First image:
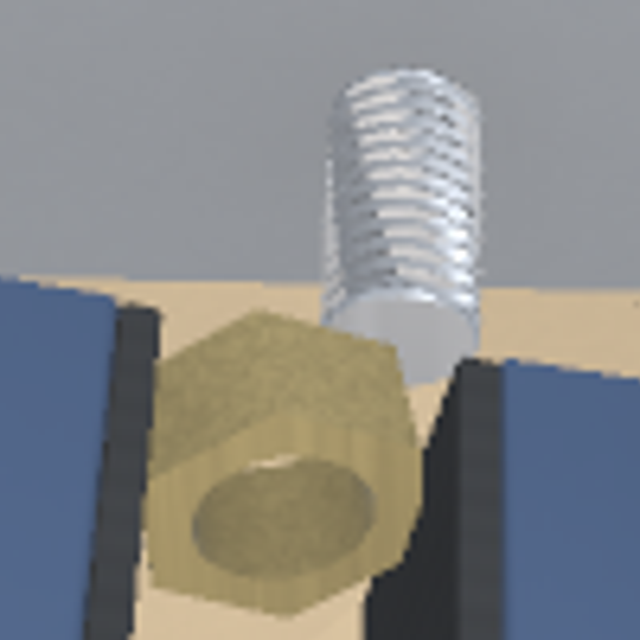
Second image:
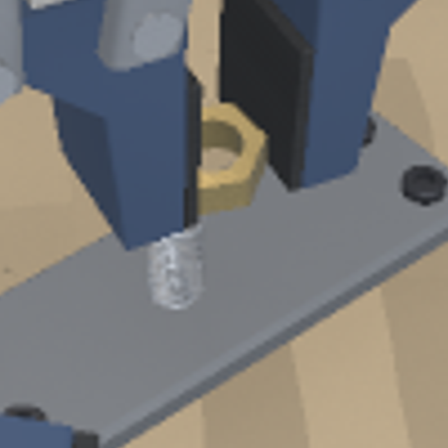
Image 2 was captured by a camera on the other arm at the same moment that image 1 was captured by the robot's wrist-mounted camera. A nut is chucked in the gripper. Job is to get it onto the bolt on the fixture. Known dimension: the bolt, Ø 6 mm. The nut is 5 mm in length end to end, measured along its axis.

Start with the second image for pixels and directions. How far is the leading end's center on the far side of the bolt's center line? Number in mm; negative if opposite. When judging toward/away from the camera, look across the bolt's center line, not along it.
3.1
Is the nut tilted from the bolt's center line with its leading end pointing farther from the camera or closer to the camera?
Farther
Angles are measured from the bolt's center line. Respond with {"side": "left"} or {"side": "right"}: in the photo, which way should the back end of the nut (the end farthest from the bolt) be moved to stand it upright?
{"side": "right"}
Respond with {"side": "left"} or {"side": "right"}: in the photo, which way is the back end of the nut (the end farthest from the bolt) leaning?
{"side": "left"}
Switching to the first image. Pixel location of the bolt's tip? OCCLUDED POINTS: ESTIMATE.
[400, 342]
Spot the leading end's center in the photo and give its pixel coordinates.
[262, 409]
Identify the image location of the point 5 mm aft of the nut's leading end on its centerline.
[283, 517]
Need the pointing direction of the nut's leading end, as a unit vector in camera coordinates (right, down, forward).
[-0.09, -0.64, 0.76]
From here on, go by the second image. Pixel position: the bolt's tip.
[176, 216]
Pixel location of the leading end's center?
[214, 174]
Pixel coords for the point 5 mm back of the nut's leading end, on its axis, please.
[211, 146]
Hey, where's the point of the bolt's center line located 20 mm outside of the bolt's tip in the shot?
[179, 68]
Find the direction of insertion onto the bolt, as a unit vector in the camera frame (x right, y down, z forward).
[0.00, 0.68, 0.74]
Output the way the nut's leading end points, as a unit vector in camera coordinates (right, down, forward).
[0.09, 0.51, 0.85]
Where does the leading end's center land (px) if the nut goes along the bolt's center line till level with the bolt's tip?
[213, 196]
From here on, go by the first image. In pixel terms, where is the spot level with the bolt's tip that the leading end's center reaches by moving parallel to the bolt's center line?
[266, 337]
